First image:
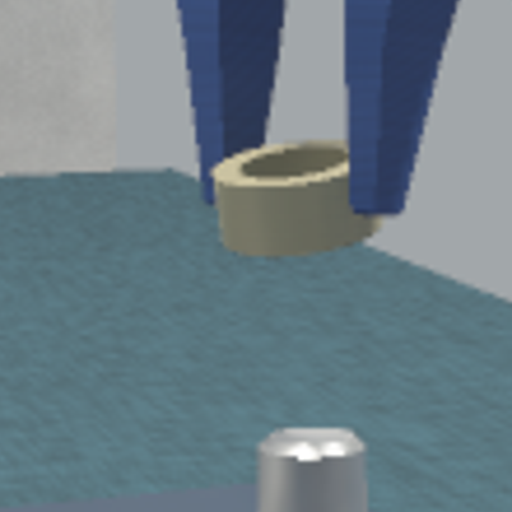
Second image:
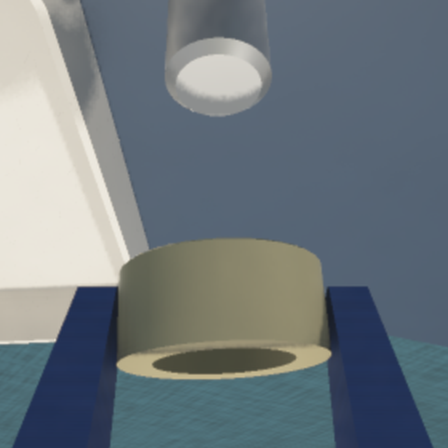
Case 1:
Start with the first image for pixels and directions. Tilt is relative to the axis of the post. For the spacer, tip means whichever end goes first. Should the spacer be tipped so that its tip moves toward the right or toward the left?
Its tip should move toward the left.
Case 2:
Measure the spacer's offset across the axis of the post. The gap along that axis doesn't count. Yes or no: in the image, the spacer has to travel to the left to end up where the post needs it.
No
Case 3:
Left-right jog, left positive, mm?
-0.9 mm
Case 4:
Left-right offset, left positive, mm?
0.9 mm
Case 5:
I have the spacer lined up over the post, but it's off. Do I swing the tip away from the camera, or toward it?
Toward the camera.
